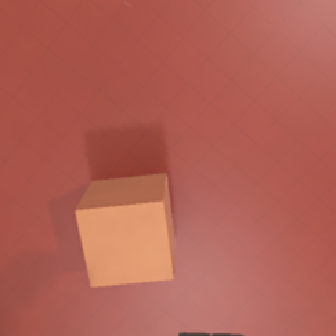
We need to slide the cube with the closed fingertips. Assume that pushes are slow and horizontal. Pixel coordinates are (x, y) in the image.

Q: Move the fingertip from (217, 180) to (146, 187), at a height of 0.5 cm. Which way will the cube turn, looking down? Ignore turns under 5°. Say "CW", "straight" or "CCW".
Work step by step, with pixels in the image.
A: In the image, it goes mostly left.
The center of mass is at (130, 227). Projected to the push's height, it's at (133, 215).
The push's line passes above the center of mass.
Pushing left, above the center of mass, turns it counterclockwise.
Answer: CCW
